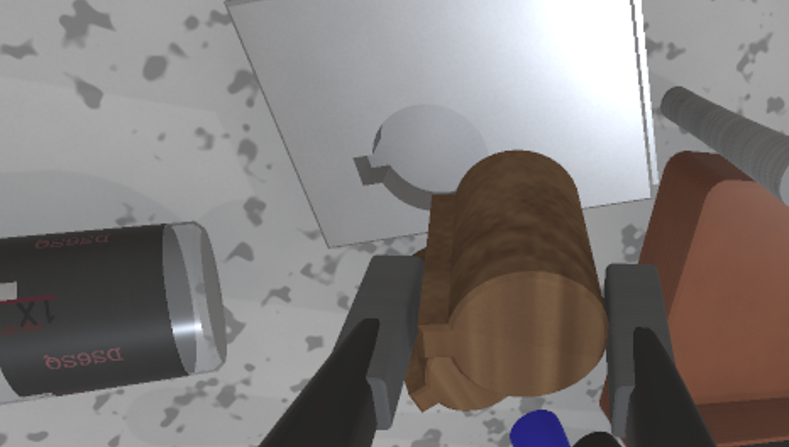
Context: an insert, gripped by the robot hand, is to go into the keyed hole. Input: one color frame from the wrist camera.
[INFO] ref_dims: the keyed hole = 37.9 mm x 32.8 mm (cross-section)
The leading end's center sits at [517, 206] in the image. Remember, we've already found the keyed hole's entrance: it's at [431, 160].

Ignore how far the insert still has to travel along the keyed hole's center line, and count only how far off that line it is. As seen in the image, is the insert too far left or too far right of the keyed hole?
Too far right
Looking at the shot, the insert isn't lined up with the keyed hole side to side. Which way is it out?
Right
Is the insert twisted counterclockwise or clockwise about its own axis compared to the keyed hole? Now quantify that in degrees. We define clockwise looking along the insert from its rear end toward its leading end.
12° clockwise
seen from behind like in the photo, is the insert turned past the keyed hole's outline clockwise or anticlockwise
clockwise
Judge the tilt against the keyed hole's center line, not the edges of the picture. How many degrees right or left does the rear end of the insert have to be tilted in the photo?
5° left.
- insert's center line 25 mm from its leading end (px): [521, 259]
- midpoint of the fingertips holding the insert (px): [515, 282]
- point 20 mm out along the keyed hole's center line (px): [420, 193]
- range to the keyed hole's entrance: 20.9 cm
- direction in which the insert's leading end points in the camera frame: [-0.10, -0.59, 0.80]
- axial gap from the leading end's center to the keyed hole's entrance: 24.1 mm
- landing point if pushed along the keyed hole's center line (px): [520, 165]
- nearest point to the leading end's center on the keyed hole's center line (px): [418, 200]
